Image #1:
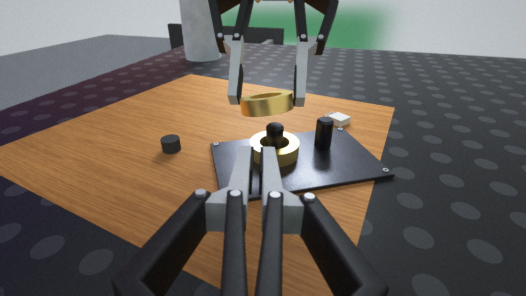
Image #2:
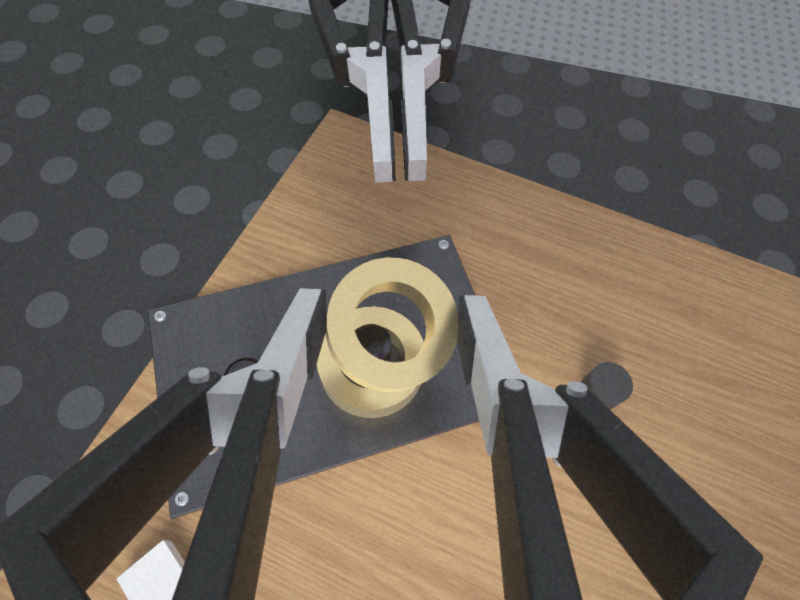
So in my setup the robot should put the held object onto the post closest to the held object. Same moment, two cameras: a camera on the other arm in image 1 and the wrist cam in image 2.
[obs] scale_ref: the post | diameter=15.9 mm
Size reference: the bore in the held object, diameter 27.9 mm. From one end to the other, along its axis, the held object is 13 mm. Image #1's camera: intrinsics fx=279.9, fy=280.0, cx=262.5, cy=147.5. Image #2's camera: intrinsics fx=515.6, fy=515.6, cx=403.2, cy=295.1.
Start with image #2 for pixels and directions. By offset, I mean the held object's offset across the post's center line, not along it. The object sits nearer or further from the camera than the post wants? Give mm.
Nearer, 1 mm.
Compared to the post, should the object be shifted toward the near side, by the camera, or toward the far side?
Toward the far side, 1 mm.
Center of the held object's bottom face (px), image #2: [388, 328]
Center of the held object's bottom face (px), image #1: [267, 110]
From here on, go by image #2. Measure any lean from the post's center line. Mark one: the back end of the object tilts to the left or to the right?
right
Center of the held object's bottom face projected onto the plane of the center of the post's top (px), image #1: [267, 124]
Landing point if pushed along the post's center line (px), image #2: [388, 342]
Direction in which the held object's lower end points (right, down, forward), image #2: [-0.18, 0.25, 0.95]
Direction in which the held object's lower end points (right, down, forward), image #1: [0.13, 0.94, 0.31]
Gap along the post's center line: 13 mm
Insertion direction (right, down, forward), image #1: [0.00, 0.86, 0.51]
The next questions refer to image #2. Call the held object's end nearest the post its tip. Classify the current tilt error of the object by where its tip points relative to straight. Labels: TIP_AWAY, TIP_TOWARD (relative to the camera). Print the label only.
TIP_AWAY
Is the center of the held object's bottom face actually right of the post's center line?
Yes
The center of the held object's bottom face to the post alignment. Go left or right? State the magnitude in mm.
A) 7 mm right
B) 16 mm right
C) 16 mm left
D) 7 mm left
D
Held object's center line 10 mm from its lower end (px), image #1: [266, 99]
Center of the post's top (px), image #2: [370, 340]
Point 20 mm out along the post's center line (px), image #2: [369, 319]
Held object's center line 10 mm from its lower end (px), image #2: [392, 323]
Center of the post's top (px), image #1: [274, 124]
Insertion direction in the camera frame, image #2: [-0.04, 0.45, 0.89]
